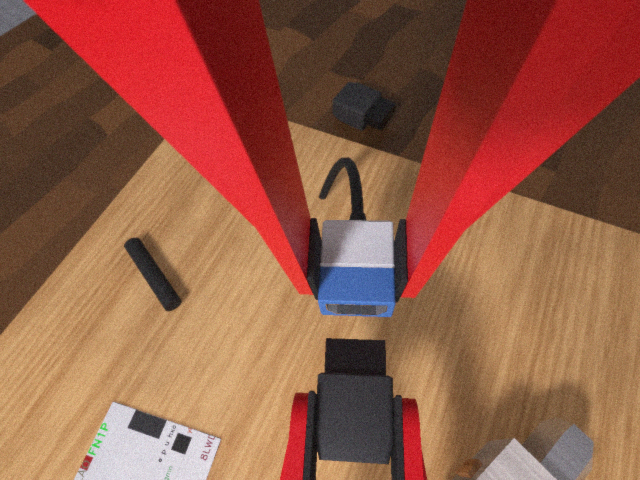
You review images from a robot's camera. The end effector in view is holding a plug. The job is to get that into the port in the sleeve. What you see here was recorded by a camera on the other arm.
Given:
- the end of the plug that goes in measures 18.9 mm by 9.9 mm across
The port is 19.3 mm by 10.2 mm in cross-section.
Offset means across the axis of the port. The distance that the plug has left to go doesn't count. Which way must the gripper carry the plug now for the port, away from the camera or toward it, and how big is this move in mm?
Toward the camera, 4 mm.
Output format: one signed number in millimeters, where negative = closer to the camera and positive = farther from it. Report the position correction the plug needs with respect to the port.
-4
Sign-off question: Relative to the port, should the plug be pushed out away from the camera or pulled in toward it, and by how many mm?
In toward the camera, 4 mm
